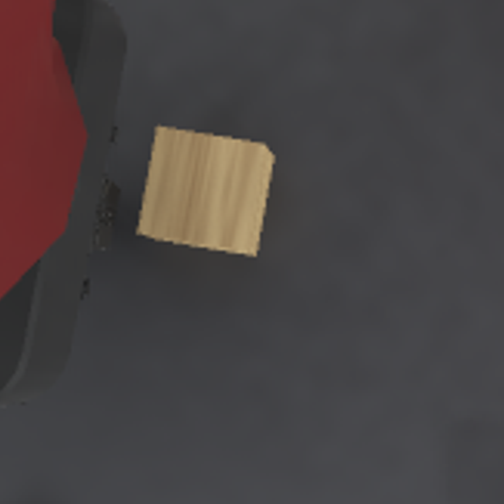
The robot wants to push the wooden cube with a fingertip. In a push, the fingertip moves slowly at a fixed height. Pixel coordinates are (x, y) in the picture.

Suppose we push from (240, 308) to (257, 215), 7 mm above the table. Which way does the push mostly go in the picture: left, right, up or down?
up

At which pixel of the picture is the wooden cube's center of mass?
(208, 192)

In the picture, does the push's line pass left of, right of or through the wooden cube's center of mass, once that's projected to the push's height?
Right of it

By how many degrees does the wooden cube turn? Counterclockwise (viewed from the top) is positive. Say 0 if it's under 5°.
48
